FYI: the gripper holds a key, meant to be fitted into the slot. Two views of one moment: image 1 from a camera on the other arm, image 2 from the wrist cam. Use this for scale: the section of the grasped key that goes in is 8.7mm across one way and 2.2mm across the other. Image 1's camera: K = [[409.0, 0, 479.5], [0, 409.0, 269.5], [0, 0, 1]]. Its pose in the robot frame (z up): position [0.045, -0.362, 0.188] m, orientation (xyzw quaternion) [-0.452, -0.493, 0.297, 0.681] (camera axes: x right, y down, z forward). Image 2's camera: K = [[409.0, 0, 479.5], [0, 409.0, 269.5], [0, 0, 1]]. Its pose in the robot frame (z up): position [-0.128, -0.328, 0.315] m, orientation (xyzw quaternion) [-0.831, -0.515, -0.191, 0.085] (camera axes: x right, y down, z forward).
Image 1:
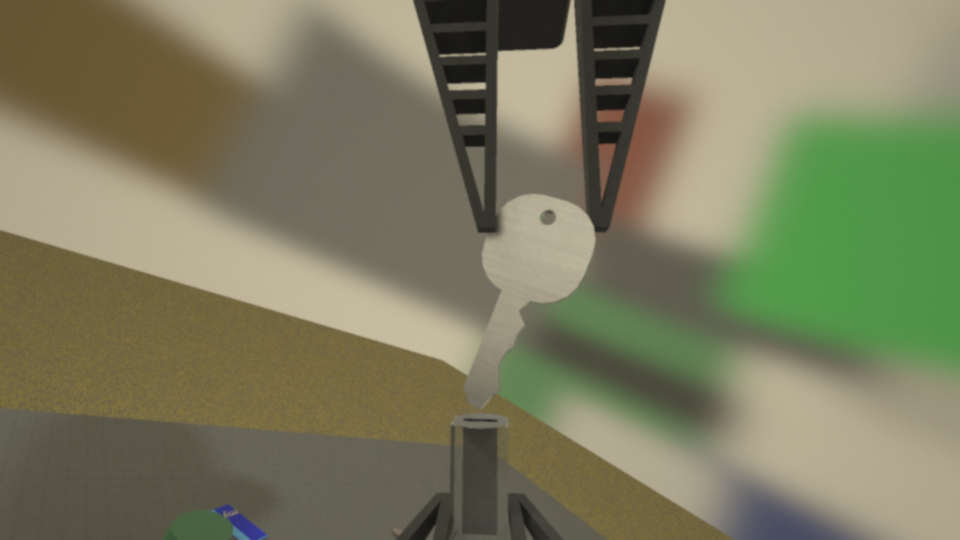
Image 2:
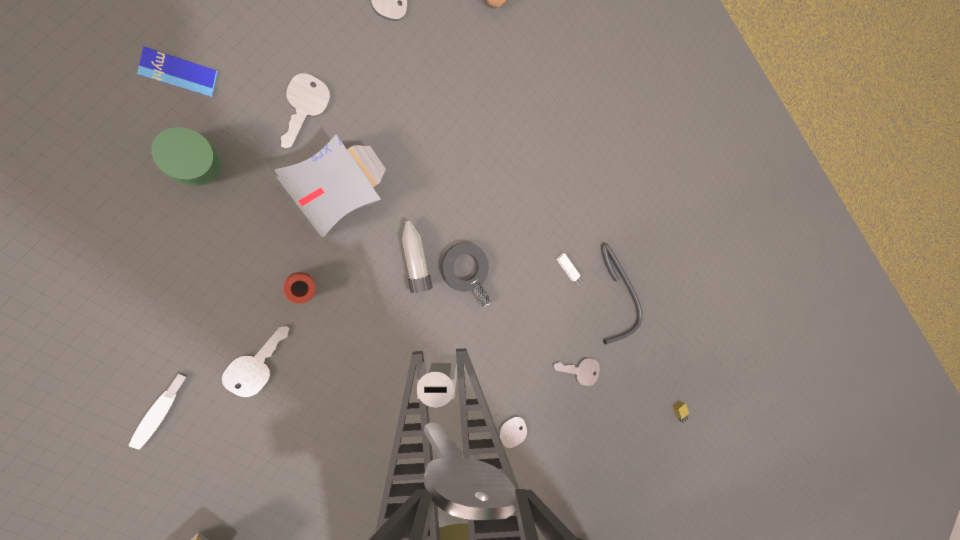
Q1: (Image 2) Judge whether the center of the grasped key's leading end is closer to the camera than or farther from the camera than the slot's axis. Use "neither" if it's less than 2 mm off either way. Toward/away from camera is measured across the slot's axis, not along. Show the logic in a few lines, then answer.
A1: Image 2: tip at [433, 425], slot at [435, 389]
Image 1: tip at [476, 406], slot at [480, 420]
Let g be the gap along the axis, d the offset away from image 2's camera, and s the offset to the right in image 2
s ≈ 2.3 mm
In image 2 it looks 13.0 mm out along the axis: 0.39 g + 0.92 d - 0.02 s = 13.0
In image 1 it looks 3.1 mm out along the axis: 0.97 g - 0.25 d - 0.07 s = 3.1
Solving: g = 6.3 mm, d = 11.5 mm
Answer: farther

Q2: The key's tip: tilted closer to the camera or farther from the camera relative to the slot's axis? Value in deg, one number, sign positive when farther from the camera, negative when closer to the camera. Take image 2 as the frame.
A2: 7

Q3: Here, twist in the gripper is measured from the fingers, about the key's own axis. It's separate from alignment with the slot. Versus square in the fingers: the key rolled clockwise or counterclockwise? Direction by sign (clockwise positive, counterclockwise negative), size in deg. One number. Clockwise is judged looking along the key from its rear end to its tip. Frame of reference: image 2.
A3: 14

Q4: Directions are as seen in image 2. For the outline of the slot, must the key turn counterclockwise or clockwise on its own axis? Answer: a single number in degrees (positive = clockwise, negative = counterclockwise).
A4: -14

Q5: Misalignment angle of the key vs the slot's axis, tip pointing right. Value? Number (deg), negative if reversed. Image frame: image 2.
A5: -20

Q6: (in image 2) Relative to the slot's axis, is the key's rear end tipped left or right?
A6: right
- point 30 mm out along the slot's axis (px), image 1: [481, 306]
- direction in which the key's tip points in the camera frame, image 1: [-0.37, 0.92, -0.09]
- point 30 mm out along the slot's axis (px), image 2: [426, 426]
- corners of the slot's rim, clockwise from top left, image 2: [423, 386], [446, 386], [446, 392], [424, 392]
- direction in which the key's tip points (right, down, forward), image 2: [-0.37, -0.08, 0.93]
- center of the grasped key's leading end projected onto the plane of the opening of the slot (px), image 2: [434, 417]
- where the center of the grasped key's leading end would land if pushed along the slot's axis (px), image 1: [475, 433]
